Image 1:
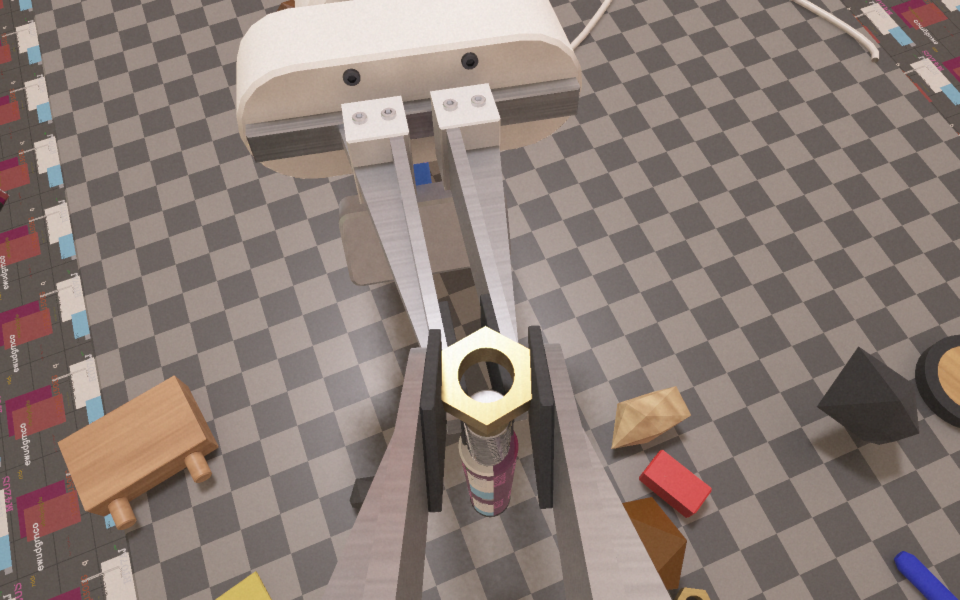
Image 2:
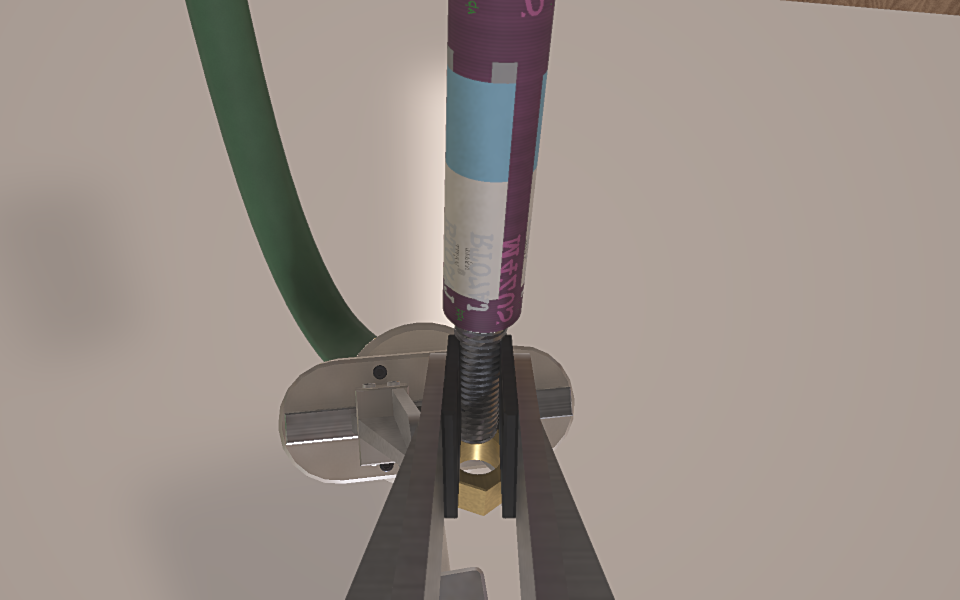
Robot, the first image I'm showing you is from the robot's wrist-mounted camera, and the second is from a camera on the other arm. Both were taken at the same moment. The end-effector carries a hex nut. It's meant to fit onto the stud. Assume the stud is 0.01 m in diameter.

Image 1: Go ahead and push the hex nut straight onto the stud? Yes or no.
No. Move the hex nut 4 mm down in the image. Then guide it straight on.
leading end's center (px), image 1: (486, 387)
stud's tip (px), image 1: (487, 413)
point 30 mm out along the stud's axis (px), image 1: (485, 367)
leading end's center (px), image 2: (477, 453)
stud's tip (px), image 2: (474, 427)
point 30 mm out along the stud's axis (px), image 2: (468, 512)
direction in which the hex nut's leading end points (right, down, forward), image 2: [0.05, -0.78, -0.62]
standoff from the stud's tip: 3 mm
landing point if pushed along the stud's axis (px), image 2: (477, 443)
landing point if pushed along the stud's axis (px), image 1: (486, 391)
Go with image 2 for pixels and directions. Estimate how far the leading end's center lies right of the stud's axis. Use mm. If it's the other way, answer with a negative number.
1
